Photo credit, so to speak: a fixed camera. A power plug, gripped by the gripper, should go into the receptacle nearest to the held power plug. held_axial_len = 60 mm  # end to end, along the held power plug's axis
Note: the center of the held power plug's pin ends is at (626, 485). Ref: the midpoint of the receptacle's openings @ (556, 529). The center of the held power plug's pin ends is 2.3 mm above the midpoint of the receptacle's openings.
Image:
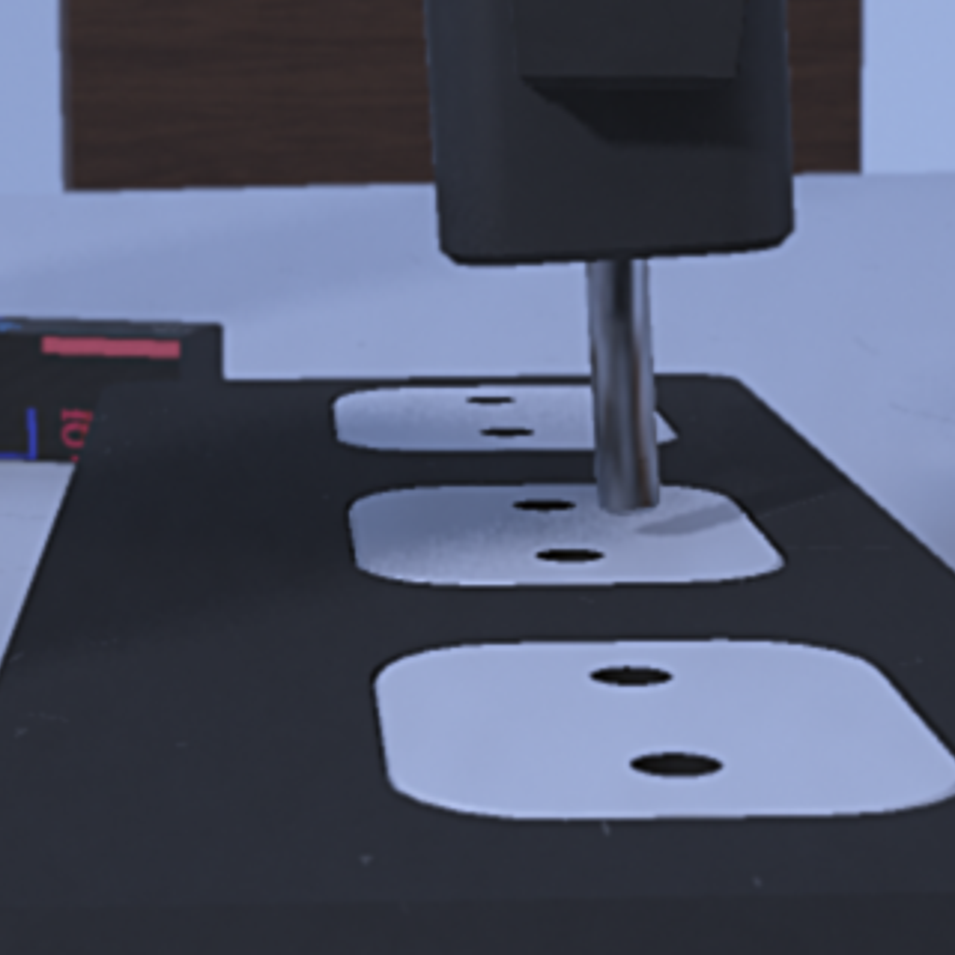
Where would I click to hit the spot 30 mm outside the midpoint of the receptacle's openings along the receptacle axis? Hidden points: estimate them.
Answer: (556, 113)
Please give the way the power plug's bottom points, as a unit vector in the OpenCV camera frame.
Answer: [0.06, 0.99, 0.15]
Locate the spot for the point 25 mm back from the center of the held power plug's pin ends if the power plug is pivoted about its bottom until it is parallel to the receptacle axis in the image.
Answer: (627, 146)
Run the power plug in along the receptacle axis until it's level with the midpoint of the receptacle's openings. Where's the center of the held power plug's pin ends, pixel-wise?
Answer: (626, 515)
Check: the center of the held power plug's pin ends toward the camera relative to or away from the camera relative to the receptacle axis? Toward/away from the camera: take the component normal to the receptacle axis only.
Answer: away
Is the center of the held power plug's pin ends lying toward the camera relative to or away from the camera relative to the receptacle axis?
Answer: away
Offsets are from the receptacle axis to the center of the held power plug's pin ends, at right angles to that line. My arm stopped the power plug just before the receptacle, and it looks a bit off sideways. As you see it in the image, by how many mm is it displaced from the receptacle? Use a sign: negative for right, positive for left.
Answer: -5 mm
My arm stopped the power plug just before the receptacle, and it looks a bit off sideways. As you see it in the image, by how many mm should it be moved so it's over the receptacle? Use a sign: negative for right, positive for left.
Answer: +5 mm
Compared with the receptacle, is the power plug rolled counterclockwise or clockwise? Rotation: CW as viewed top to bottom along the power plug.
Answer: clockwise
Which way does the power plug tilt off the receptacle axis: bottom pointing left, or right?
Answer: right
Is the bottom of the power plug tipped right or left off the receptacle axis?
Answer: right
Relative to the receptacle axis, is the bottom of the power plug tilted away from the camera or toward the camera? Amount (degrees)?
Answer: away, 1 degree
